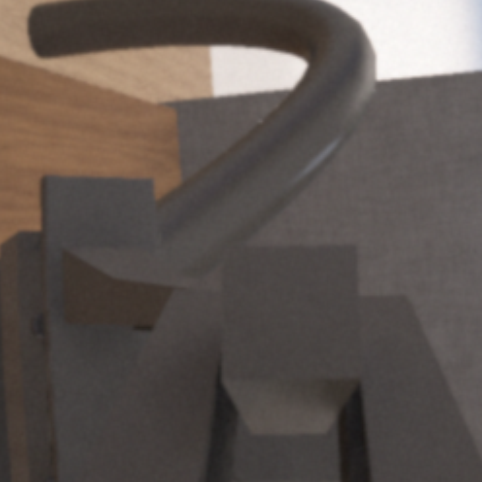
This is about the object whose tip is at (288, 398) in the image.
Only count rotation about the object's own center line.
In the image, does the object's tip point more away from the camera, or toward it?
Away
